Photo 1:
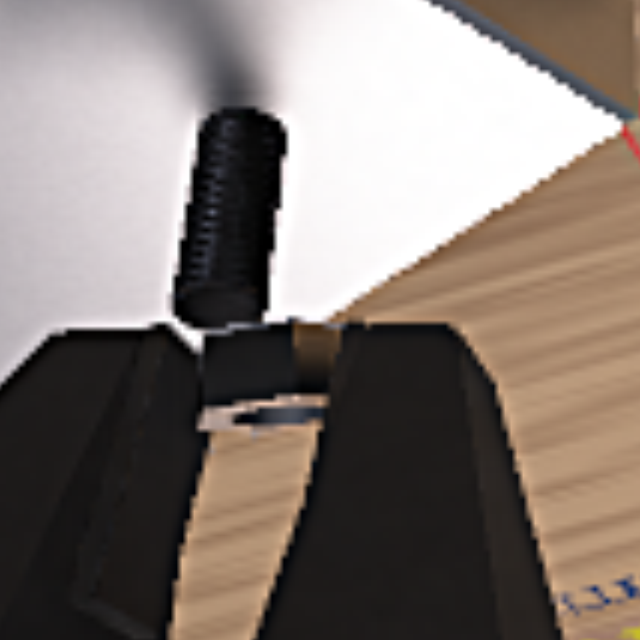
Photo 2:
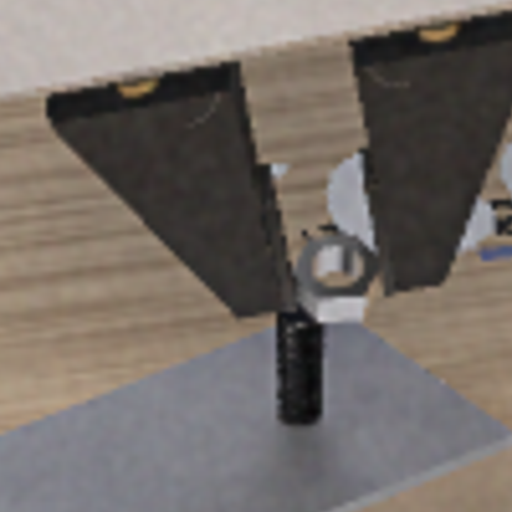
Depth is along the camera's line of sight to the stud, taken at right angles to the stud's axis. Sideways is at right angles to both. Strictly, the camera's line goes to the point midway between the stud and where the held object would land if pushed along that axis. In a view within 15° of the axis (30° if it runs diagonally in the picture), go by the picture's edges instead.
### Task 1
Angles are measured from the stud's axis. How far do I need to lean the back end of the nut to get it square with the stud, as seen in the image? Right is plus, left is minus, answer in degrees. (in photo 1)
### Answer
-7°
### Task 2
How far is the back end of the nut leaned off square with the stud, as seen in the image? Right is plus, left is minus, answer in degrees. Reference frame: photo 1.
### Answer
7°
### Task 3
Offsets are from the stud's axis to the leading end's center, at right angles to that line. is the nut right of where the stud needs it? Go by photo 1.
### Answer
yes
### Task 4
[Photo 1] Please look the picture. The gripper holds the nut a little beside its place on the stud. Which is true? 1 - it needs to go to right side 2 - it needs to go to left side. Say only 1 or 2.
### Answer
2
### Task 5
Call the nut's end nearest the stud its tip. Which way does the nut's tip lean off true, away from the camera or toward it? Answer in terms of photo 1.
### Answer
Toward
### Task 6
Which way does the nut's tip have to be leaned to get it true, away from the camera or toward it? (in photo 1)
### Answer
Away
